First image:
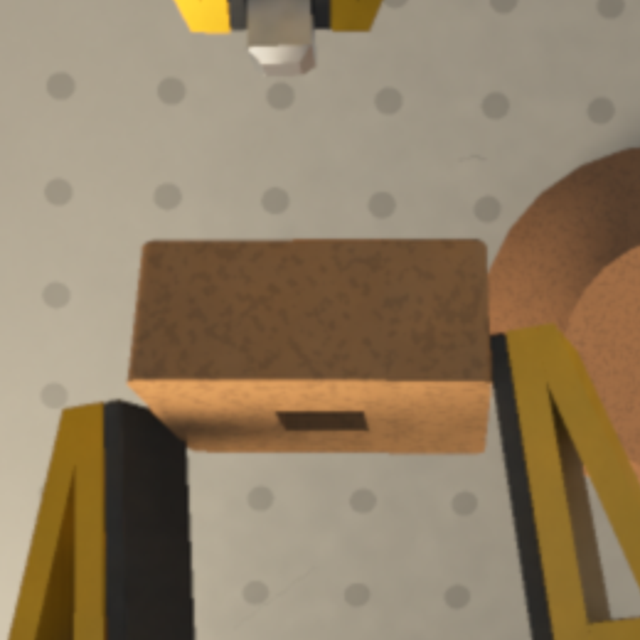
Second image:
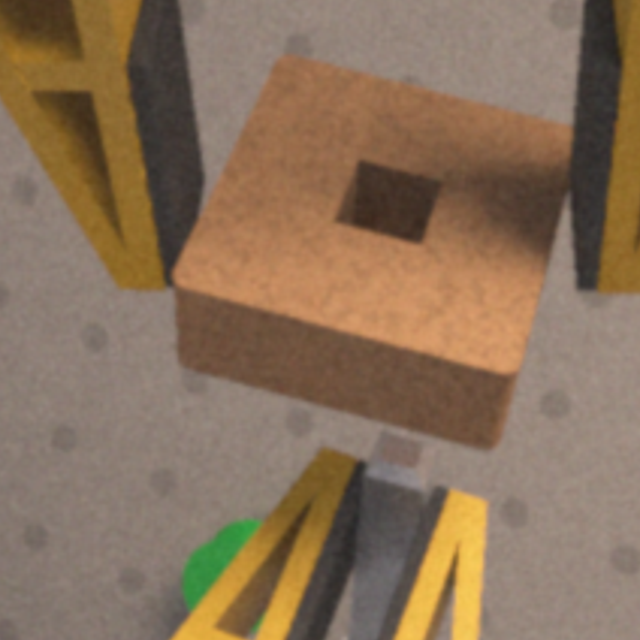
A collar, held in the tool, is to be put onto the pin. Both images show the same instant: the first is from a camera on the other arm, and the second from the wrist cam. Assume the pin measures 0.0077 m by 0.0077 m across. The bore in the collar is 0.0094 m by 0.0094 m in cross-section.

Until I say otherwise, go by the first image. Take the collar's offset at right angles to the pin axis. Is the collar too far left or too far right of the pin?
right

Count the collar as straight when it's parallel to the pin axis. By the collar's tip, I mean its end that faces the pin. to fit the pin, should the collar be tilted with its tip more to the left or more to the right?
left

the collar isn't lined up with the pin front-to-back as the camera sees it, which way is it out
forward, toward the camera

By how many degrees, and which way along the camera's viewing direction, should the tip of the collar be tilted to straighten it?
7° toward the camera
